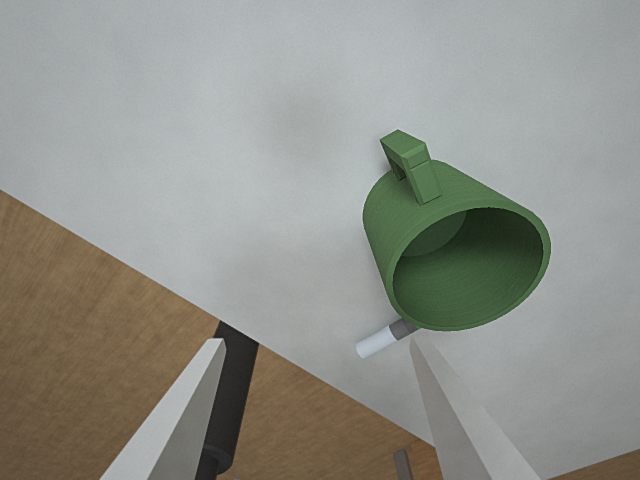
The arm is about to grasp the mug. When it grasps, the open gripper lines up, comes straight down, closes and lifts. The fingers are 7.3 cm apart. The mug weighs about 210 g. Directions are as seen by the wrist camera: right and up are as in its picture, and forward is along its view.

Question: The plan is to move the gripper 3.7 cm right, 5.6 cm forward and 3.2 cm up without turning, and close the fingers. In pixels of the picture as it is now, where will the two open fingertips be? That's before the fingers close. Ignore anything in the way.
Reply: (318, 253) and (440, 252)

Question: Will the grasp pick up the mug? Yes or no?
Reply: Yes

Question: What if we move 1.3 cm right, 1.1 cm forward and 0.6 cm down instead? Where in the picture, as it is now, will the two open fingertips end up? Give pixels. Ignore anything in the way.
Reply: (264, 349) and (432, 347)

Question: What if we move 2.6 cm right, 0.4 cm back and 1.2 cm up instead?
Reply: (291, 316) and (484, 314)

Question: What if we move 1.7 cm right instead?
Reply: (268, 343) and (453, 341)
